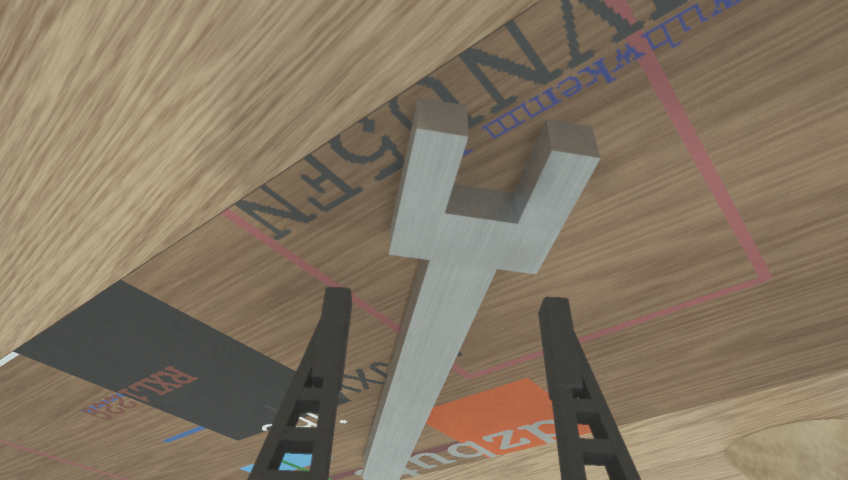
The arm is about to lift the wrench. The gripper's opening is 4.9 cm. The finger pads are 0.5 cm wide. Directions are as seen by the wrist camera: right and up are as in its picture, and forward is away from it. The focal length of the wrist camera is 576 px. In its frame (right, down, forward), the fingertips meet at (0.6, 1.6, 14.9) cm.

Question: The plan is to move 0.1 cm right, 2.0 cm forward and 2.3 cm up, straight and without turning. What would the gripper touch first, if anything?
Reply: The wrench
